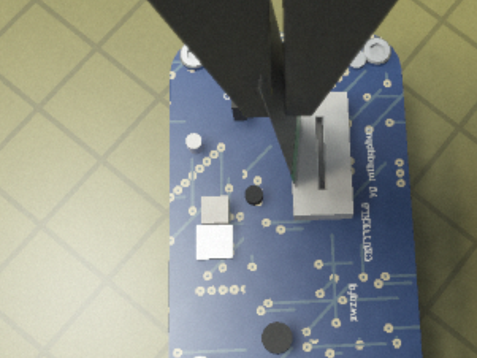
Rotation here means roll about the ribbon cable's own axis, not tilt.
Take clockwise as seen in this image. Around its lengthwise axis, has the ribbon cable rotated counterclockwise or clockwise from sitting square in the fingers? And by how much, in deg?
clockwise, 7.1°
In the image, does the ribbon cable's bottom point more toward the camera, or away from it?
away
